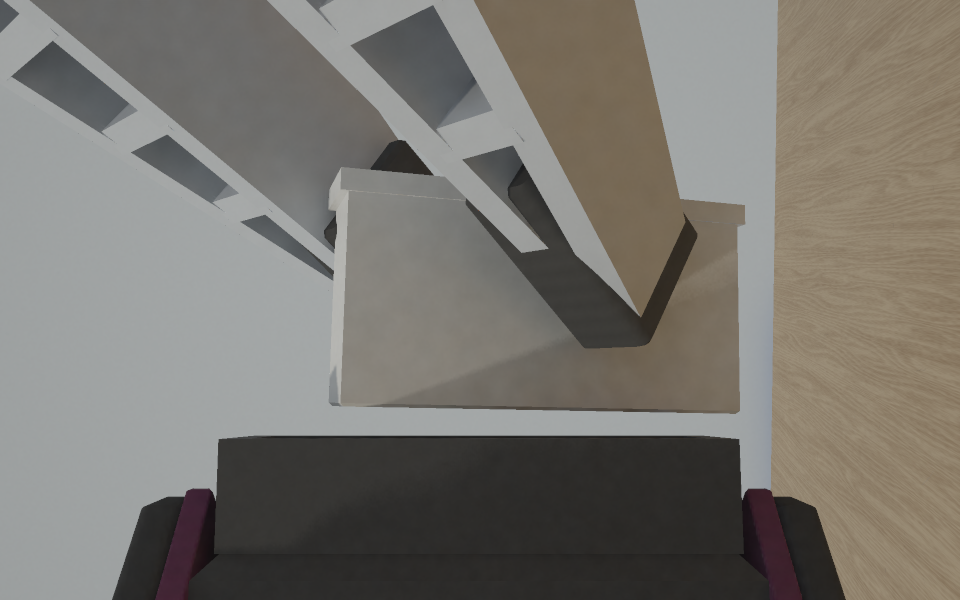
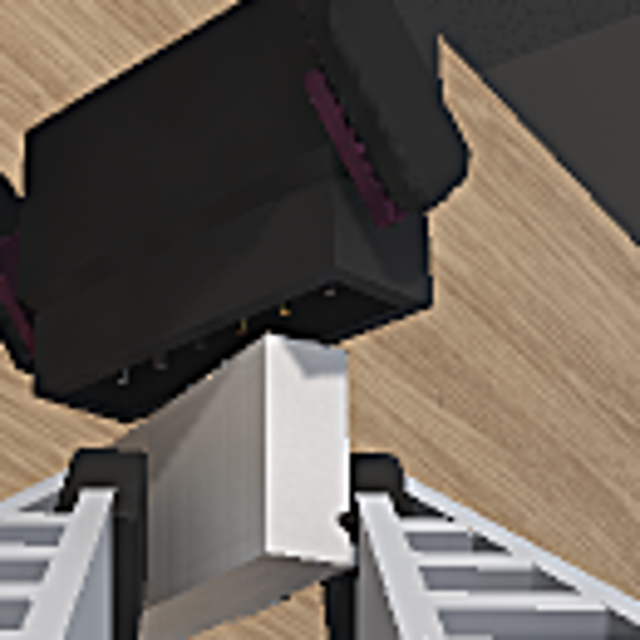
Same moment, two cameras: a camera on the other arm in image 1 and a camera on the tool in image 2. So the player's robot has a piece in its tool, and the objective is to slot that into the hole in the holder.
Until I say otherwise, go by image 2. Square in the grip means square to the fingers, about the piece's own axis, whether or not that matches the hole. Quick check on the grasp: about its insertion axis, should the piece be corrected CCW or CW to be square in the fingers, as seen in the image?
CCW

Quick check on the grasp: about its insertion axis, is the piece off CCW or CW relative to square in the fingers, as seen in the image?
CW

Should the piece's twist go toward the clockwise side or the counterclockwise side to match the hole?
clockwise

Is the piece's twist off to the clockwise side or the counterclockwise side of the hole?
counterclockwise

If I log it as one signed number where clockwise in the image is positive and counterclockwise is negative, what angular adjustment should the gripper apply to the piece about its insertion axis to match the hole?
16°

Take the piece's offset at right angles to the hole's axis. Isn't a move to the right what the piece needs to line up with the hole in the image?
Yes

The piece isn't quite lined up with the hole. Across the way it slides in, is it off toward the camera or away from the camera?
away
